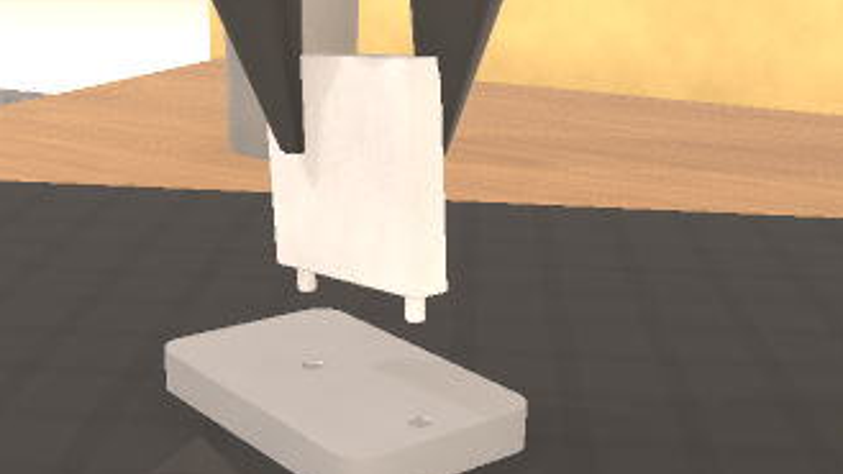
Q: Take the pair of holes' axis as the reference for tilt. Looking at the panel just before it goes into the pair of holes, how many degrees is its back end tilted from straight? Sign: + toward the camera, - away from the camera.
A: -5°
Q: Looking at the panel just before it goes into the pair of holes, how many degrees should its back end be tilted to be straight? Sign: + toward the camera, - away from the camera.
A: +5°
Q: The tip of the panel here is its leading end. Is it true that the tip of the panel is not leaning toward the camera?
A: No
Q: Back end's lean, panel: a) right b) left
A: b
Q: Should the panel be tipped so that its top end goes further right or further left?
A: right
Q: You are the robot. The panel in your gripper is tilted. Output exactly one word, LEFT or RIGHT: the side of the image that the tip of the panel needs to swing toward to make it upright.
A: LEFT
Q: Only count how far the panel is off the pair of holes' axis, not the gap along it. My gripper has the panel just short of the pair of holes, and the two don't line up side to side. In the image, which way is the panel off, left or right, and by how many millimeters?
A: Left, 1.5 mm
